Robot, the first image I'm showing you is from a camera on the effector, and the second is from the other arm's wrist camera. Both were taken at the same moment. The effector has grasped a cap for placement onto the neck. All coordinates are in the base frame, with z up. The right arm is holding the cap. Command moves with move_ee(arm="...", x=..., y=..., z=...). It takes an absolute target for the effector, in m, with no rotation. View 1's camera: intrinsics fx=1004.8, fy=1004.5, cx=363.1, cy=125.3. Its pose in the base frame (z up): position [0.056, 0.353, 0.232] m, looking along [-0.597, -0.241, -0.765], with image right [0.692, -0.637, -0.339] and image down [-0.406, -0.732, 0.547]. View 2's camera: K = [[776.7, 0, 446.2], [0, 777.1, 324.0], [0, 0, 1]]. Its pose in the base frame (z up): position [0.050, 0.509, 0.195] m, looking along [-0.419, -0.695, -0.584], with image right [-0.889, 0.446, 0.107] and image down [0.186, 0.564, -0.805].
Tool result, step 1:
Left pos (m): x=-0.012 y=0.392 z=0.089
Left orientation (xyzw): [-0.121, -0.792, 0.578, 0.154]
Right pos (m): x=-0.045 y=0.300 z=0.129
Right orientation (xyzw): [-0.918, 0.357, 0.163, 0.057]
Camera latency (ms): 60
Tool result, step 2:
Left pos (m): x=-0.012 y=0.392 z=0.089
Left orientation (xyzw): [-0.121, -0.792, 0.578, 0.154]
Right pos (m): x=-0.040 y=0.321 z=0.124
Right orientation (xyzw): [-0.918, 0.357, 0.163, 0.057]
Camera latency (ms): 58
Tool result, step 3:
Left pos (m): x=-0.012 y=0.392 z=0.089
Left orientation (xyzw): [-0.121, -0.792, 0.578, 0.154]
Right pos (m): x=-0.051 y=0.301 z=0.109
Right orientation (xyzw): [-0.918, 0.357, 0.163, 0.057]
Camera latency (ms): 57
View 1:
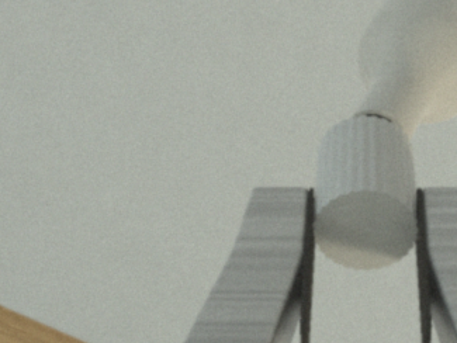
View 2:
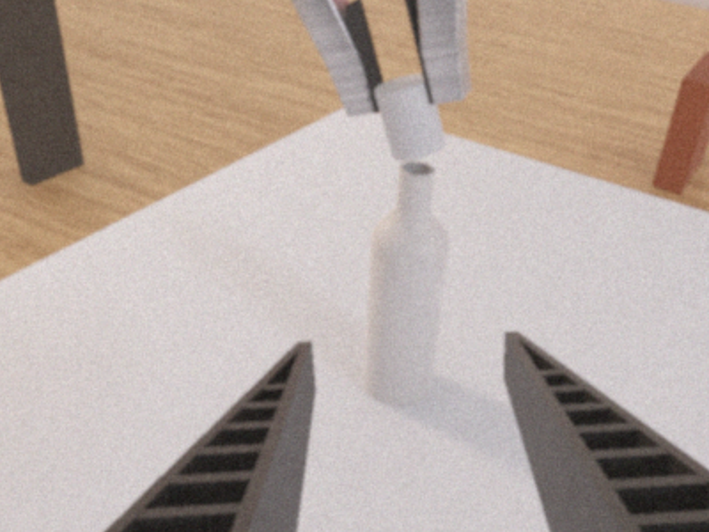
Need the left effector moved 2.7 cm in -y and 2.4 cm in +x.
move_ee(arm="left", x=0.012, y=0.365, z=0.089)

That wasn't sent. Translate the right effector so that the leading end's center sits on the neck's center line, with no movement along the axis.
move_ee(arm="right", x=-0.051, y=0.301, z=0.109)
